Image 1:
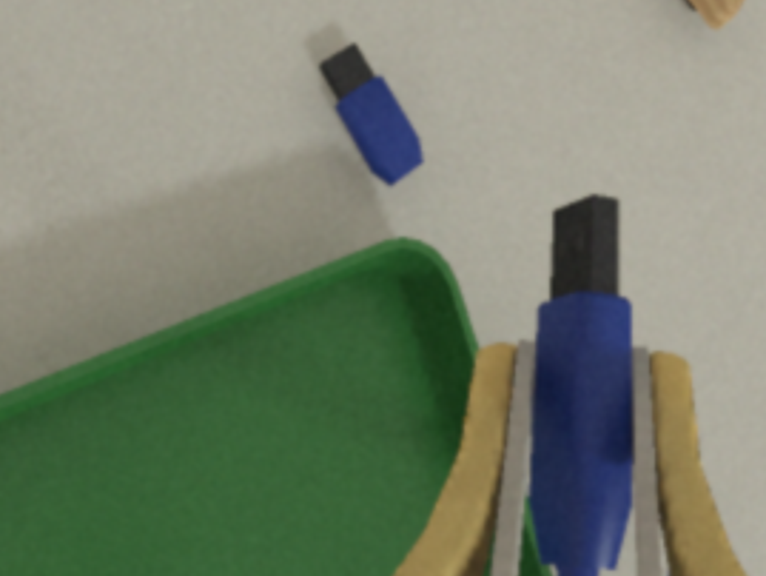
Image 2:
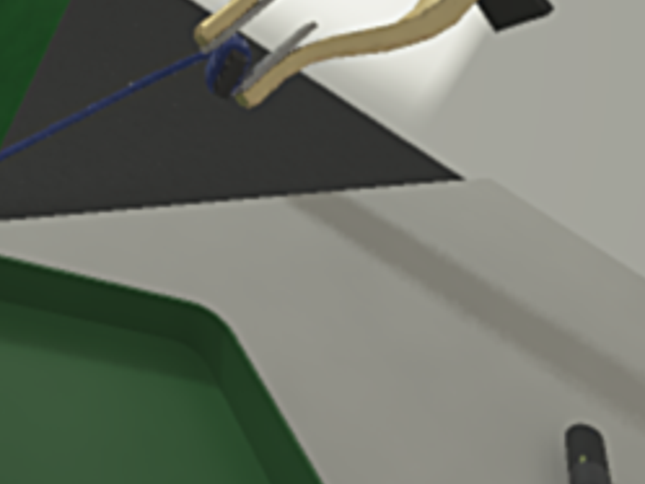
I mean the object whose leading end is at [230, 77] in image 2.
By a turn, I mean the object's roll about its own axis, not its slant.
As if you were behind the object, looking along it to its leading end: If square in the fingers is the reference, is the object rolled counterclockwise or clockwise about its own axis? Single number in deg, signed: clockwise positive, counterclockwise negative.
+30
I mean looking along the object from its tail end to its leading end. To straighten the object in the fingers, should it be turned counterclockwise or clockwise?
Counterclockwise
